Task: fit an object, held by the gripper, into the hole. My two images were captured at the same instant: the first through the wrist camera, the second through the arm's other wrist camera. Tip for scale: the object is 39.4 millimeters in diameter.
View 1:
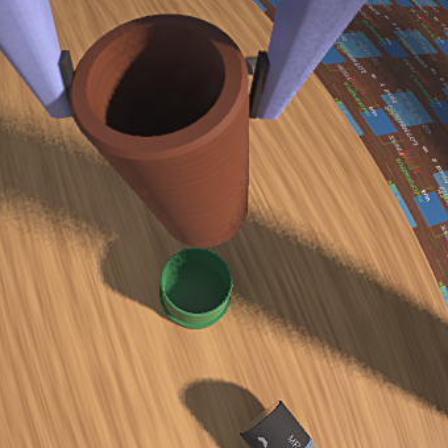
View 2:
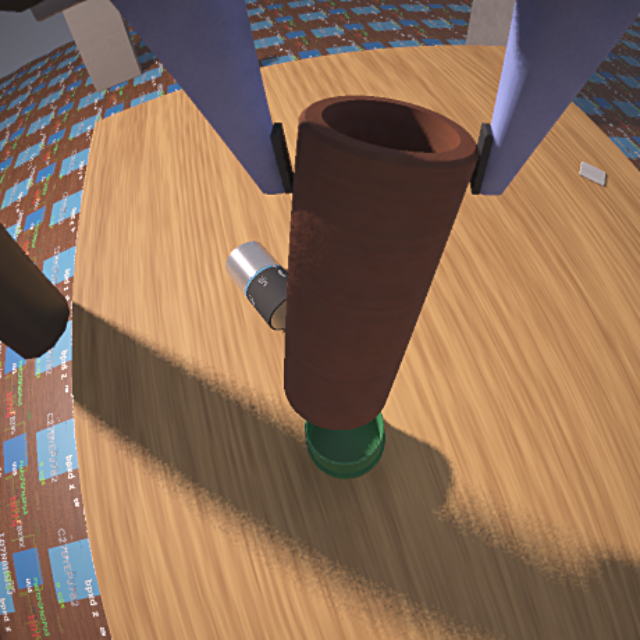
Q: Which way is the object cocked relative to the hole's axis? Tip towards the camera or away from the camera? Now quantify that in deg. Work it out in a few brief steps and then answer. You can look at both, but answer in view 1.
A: If it were straight, the object would be seen about 29° from end-on
It's seen about 17° from end-on
Its upper end leans 29 - 17 = 12° towards the camera, so its tip points away from the camera
Answer: away, 12 degrees

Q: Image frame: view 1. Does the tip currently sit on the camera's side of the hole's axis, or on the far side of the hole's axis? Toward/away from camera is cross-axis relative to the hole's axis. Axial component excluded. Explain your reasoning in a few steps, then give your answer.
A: View 1: tip at [202, 203], hole at [196, 280]
View 2: tip at [336, 383], hole at [344, 425]
Let g be the gap along the axis, d the offset away from view 1's camera, and s the offset to the right in view 1
s ≈ -0.9 mm
In view 1 it looks 33.8 mm out along the axis: 0.32 g + 0.95 d + 0.01 s = 33.8
In view 2 it looks 15.9 mm out along the axis: 0.3 g - 0.92 d + 0.23 s = 15.9
Solving: g = 80.1 mm, d = 8.6 mm
Answer: far side

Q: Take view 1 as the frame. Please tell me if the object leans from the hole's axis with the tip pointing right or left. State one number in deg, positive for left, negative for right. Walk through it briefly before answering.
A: Tip at [202, 203]
50 mm back along its center line: [186, 159]
If it were straight, that would be at [208, 131]
The difference has a component of 19.0 px left
At about 3.1 px/mm, that's 19.0 / 3.1 = 6.1 mm
Its upper end leans asin(6.1 / 50) = 7° that way, so its tip points right
Answer: -7

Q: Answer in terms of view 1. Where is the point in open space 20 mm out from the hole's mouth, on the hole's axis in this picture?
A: [198, 269]

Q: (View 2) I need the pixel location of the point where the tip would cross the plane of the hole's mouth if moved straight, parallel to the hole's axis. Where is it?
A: [343, 441]

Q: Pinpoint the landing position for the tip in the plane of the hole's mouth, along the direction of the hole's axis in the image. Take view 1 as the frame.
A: [196, 266]
